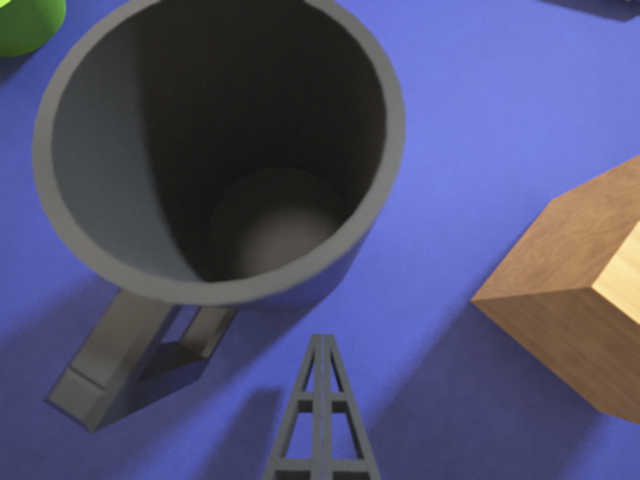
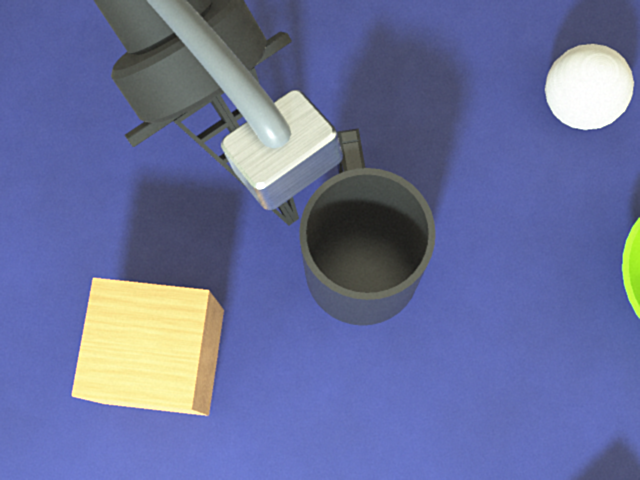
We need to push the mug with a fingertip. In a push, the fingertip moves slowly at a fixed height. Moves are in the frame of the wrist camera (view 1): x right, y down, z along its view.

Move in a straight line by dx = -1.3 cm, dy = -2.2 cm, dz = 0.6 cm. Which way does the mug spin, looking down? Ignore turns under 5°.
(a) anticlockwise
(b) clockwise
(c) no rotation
c

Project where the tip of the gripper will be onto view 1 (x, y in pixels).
(285, 274)

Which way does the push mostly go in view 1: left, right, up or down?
up

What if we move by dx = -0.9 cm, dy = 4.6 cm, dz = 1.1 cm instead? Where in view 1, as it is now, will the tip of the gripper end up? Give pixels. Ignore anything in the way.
(298, 449)

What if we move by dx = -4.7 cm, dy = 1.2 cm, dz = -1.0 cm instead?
(174, 386)

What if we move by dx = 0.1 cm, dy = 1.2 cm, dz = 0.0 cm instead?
(327, 373)

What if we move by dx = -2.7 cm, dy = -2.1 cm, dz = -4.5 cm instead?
(189, 306)

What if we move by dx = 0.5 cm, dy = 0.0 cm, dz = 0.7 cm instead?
(336, 334)

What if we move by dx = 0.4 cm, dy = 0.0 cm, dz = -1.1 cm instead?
(334, 349)
